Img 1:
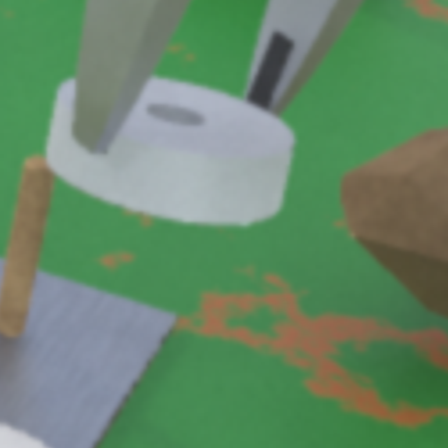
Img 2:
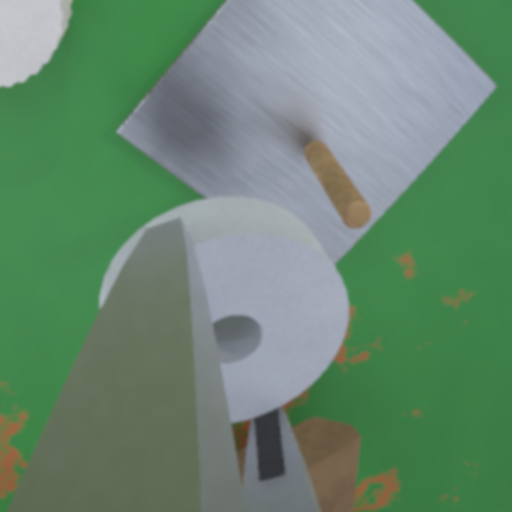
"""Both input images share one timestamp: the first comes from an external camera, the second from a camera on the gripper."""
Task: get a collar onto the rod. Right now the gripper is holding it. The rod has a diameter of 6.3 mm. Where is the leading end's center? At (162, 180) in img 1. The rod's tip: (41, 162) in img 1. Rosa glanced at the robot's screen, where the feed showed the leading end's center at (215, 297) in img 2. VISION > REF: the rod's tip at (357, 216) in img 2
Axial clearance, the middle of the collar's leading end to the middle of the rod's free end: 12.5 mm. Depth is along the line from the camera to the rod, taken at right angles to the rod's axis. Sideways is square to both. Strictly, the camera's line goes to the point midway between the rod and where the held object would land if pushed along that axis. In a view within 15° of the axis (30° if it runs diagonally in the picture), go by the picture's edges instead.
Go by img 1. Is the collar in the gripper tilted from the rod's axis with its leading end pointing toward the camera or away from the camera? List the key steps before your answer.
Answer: If it were straight, the collar would be seen about 64° from end-on
It's seen about 72° from end-on
Its back end leans 72 - 64 = 8° away from the camera, so its leading end points toward the camera
=> Toward
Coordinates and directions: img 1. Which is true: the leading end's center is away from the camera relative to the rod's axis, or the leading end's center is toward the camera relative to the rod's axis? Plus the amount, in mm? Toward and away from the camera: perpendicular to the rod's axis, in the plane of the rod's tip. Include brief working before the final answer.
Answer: Img 1: leading end at (162, 180), rod at (41, 162)
Img 2: leading end at (215, 297), rod at (357, 216)
Let g be the gap along the axis, d the offset away from img 1's camera, and s the offset to the right in img 1
s ≈ 22.6 mm
In img 1 it looks 1.4 mm out along the axis: 0.9 g + 0.43 d - 0.01 s = 1.4
In img 2 it looks -1.5 mm out along the axis: 0.53 g + 0.75 d + 0.39 s = -1.5
Solving: g = 12.6 mm, d = -22.7 mm
=> 22.7 mm toward
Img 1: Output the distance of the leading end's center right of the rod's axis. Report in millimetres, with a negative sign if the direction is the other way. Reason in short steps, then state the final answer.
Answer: Leading end at (162, 180), rod at (41, 162)
Gap along the axis ≈ 12.5 mm
Pushed straight on, it lands at (149, 239)
Its miss has a component of 121.5 px right
Scale that way ≈ 5.38 px/mm
Offset = 121.5 / 5.38 = 22.6 mm
=> 22.6
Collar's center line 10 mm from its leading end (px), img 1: (172, 129)
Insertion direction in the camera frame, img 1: [-0.12, 0.92, 0.36]
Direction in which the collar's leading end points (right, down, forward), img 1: [-0.15, 0.96, 0.23]
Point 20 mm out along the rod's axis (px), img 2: (388, 265)
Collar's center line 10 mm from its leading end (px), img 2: (227, 329)
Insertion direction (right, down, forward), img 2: [-0.06, -0.30, 0.95]
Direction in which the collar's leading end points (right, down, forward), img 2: [-0.18, -0.36, 0.92]
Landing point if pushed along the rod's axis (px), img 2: (209, 263)
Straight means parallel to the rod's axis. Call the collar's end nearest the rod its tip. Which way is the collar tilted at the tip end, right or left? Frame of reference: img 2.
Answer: Left
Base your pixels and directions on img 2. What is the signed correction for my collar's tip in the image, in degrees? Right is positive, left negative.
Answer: 5°
